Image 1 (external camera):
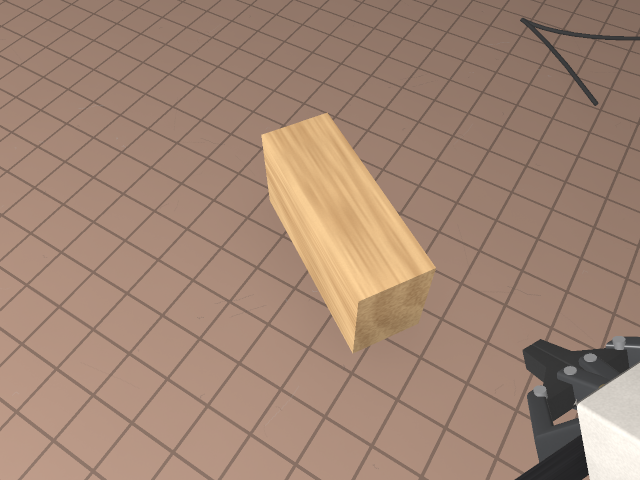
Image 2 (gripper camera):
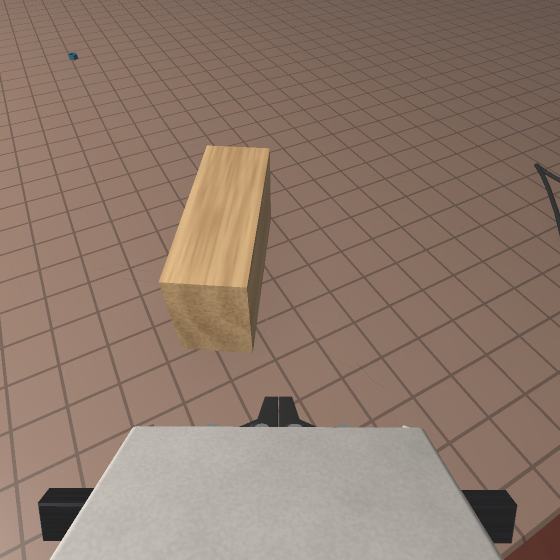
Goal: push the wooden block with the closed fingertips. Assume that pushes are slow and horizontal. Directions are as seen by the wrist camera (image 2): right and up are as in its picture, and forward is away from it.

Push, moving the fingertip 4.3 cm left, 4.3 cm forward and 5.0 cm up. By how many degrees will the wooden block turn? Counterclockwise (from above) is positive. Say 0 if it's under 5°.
-9

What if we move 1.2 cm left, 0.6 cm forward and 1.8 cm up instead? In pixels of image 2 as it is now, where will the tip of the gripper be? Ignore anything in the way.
[248, 356]

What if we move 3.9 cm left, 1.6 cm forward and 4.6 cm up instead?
[183, 285]
